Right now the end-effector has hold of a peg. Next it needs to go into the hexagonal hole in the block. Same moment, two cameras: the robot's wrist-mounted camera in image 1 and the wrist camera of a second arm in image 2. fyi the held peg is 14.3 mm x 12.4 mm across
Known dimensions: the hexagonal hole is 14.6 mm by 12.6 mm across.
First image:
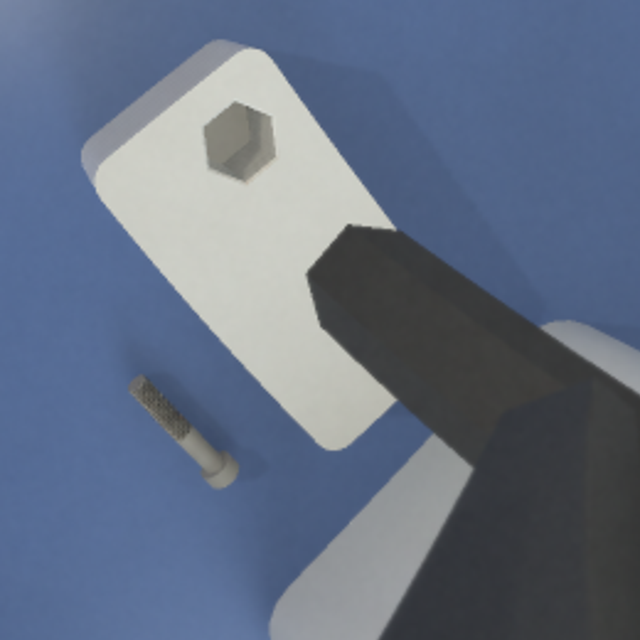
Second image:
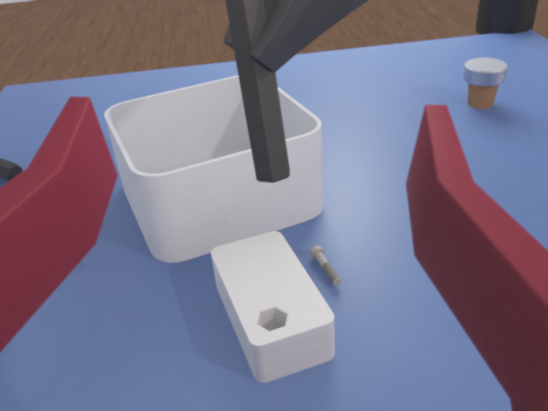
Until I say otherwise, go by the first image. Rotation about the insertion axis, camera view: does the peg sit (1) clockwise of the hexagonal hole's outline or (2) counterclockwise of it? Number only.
2

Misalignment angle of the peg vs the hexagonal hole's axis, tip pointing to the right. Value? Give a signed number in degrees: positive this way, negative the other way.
-7

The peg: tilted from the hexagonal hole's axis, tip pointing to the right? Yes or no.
no

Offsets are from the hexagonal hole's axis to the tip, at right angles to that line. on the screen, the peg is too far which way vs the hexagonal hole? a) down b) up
a

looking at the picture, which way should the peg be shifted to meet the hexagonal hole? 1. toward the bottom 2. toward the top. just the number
2

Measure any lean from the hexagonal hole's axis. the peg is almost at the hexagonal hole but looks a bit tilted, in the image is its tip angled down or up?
its tip is angled up.

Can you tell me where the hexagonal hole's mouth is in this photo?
(240, 142)

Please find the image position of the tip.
(356, 274)

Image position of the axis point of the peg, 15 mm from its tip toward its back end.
(426, 332)

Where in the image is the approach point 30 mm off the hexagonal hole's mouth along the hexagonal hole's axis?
(290, 173)

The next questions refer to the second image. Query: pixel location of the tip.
(273, 177)

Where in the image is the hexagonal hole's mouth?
(272, 318)

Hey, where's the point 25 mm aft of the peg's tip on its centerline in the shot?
(263, 111)

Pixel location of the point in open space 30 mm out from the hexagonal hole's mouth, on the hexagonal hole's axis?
(266, 266)

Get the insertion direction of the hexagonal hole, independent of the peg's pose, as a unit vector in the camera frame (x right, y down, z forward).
[0.07, 0.83, 0.56]

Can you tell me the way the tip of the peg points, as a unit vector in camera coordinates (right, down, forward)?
[0.15, 0.91, 0.38]

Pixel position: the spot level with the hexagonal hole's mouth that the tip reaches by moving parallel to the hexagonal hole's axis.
(285, 314)

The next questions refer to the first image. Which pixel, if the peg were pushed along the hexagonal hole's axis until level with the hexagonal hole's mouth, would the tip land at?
(213, 164)

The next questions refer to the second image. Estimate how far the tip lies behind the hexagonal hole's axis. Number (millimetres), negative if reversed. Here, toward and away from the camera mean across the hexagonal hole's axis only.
2
